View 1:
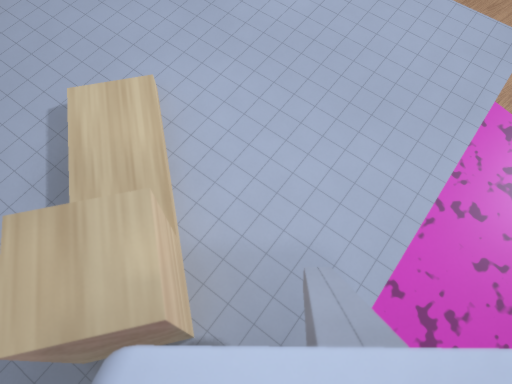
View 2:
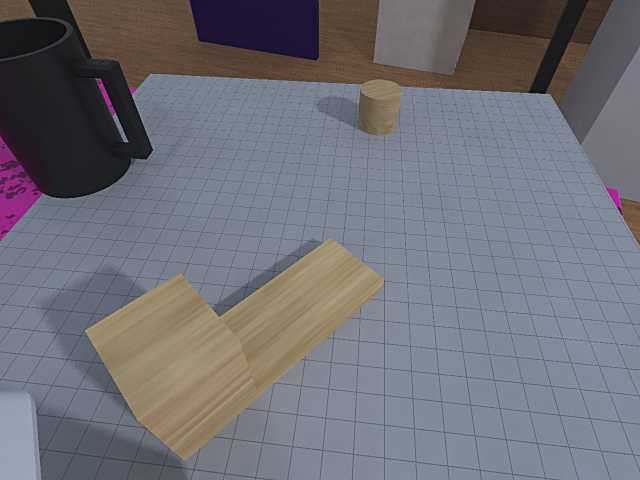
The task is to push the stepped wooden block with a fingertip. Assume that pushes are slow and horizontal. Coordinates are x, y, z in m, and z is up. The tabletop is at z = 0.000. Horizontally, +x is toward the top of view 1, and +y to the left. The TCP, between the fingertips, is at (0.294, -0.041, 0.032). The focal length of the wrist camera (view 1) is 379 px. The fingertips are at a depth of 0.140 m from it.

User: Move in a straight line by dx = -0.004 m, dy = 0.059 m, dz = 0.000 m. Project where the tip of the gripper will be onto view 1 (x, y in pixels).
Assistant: (153, 287)

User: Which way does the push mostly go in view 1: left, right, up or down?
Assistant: left

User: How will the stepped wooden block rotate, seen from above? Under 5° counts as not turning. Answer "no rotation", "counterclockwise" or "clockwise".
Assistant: clockwise
